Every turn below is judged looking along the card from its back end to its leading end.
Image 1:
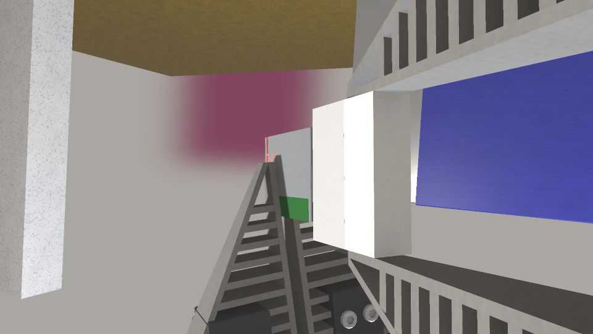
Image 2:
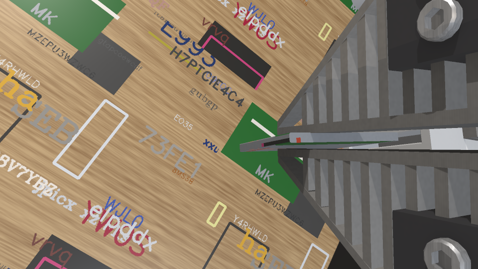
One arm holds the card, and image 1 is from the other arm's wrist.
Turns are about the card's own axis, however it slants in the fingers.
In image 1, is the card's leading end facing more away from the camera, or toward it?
toward

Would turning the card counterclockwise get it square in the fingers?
no
